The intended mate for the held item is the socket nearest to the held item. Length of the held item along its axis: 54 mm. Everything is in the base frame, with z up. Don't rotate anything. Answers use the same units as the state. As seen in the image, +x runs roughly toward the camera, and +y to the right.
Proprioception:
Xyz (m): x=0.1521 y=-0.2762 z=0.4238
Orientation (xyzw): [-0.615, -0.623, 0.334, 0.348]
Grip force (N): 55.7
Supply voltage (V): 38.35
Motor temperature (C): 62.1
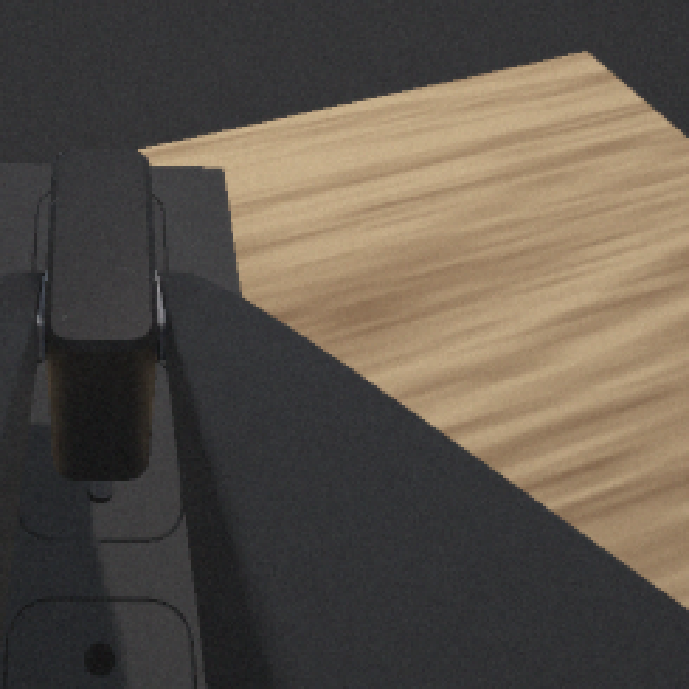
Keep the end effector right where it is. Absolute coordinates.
x=0.1521 y=-0.2762 z=0.4238
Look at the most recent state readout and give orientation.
[-0.615, -0.623, 0.334, 0.348]
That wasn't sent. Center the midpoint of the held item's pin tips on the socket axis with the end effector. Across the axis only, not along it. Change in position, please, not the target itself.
x=-0.0047 y=0.0000 z=0.0000
